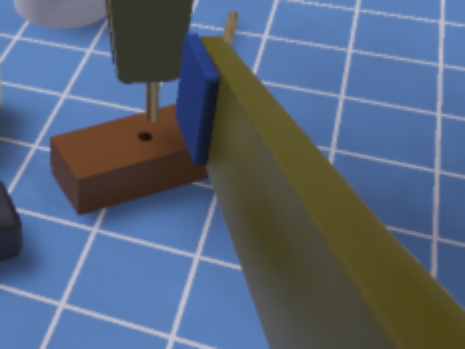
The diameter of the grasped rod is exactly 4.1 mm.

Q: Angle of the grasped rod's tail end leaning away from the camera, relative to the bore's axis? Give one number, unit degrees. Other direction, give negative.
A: 4
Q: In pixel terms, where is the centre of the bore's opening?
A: [145, 136]
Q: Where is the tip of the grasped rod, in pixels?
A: [152, 118]
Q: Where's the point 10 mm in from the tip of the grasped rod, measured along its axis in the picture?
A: [152, 89]
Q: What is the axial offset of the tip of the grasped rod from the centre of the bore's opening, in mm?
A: 6.8
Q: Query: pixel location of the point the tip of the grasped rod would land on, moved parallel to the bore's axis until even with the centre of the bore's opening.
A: [151, 135]
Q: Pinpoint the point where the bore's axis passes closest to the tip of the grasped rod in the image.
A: [145, 118]
